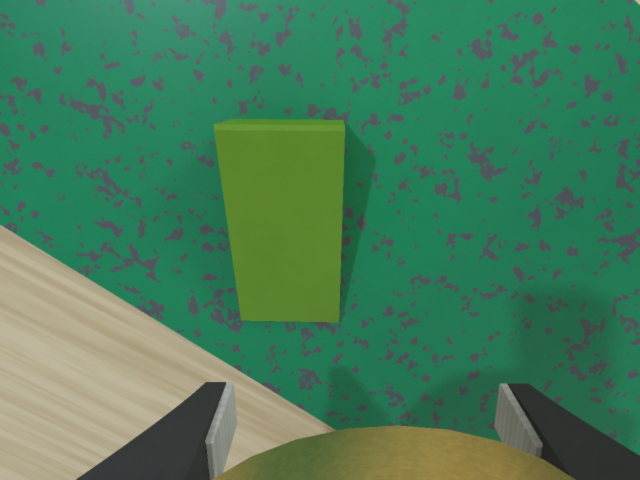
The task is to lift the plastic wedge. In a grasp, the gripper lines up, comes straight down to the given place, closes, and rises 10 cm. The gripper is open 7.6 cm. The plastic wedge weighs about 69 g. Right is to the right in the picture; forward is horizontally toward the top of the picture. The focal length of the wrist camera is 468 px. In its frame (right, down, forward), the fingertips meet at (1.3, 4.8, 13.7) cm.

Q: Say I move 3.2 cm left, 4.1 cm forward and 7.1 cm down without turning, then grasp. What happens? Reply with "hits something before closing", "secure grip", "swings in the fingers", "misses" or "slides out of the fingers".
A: secure grip
